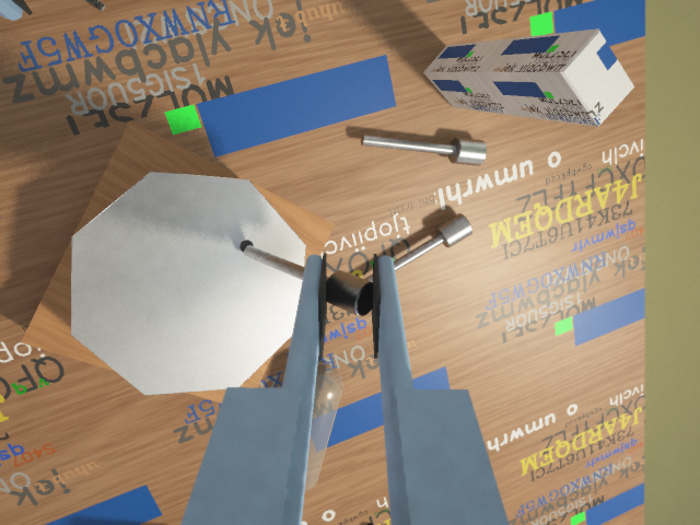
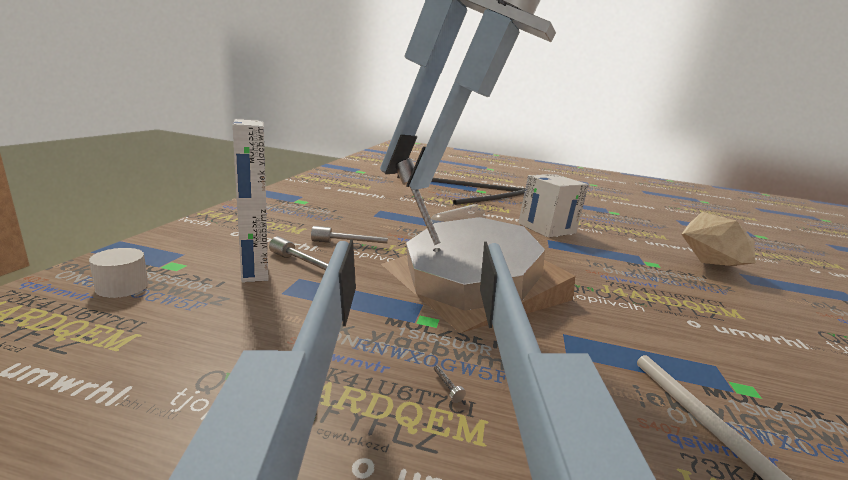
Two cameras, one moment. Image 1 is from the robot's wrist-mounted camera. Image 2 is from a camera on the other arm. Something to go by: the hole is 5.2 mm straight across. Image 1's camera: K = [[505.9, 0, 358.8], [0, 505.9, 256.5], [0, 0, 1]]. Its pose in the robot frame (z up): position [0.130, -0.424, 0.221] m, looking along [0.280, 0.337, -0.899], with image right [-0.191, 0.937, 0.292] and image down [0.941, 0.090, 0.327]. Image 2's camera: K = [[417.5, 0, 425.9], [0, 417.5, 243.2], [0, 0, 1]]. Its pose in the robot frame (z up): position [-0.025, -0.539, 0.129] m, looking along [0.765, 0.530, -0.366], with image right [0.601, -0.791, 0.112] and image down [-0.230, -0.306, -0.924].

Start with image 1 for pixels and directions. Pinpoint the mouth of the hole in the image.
(246,246)
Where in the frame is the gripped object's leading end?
(248,251)
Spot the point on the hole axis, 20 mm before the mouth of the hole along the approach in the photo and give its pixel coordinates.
(256,253)
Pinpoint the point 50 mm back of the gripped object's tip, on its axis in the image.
(345,291)
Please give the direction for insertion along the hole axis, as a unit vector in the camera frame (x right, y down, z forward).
[-0.39, -0.15, 0.91]
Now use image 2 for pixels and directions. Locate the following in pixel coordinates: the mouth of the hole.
(436,249)
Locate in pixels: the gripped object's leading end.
(437,244)
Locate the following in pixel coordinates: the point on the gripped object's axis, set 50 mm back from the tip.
(408,174)
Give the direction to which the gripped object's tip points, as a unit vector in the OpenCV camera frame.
[0.39, 0.92, 0.03]
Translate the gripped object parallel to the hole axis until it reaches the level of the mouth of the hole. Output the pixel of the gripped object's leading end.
(437,249)
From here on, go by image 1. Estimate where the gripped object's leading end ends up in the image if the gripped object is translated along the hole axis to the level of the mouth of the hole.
(246,249)
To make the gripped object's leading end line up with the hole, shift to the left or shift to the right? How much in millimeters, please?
0.0 mm
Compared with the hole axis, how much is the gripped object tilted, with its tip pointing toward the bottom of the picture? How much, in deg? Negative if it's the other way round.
-11
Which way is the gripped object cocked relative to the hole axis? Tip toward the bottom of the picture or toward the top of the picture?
up
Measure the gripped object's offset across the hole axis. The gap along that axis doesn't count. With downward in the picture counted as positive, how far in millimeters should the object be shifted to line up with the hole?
-1.3 mm
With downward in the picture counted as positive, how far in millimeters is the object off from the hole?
+1.3 mm
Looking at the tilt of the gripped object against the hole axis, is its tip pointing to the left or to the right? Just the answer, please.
left
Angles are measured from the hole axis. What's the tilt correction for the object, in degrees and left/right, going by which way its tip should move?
30° right
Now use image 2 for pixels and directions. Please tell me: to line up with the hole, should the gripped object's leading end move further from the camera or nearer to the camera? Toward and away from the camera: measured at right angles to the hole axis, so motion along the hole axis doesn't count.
nearer
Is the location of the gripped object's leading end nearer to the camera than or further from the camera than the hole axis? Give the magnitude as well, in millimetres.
further, 1.2 mm
